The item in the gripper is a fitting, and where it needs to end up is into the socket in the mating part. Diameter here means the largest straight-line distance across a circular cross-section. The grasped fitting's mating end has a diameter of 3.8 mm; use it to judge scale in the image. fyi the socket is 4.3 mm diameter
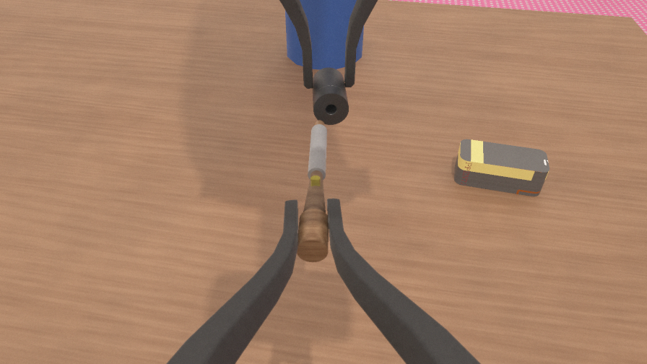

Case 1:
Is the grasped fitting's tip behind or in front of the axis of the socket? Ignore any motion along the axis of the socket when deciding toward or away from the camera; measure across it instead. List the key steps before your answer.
Tip at (319, 123), socket at (331, 109)
Gap along the axis ≈ 0.8 mm
Pushed straight in, it lands at (319, 122)
Its miss has a component of 12.1 px away from the viewer
Scale that way ≈ 2.22 px/mm
Offset = 12.1 / 2.22 = 5.5 mm
So: Behind
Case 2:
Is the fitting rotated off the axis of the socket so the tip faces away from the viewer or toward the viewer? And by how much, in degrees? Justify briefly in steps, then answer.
Tip at (319, 123)
50 mm back along its center line: (314, 205)
If it were straight, that would be at (325, 205)
The difference has a component of 0.7 px toward the viewer
At about 2.44 px/mm, that's 0.7 / 2.44 = 0.3 mm
Its tail end leans asin(0.3 / 50) = 0° that way
So: 0°
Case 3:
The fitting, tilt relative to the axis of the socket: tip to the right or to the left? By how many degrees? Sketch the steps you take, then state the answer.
Tip at (319, 123)
50 mm back along its center line: (314, 205)
If it were straight, that would be at (325, 205)
The difference has a component of 10.4 px to the left
At about 3.2 px/mm, that's 10.4 / 3.2 = 3.2 mm
Its tail end leans asin(3.2 / 50) = 4° that way, so its tip points to the right
So: 4° right
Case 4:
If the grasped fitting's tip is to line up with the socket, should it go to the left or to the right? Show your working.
Tip at (319, 123), socket at (331, 109)
Gap along the axis ≈ 0.8 mm
Pushed straight in, it lands at (319, 122)
Its miss has a component of 12.7 px to the left
Scale that way ≈ 2.53 px/mm
Offset = 12.7 / 2.53 = 5.0 mm
So: Right
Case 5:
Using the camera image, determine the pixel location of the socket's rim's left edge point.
(325, 110)
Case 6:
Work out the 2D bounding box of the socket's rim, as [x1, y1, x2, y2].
[325, 104, 336, 114]
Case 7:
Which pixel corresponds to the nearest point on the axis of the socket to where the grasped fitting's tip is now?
(331, 110)
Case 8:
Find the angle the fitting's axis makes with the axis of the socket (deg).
4
